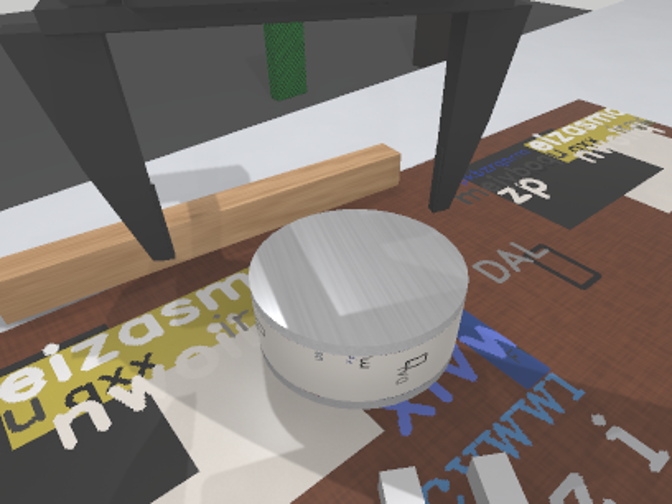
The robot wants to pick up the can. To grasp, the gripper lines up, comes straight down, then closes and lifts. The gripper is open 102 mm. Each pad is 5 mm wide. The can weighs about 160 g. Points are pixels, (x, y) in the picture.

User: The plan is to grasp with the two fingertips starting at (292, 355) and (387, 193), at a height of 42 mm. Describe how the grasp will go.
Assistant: The fingers miss it, and close on air.
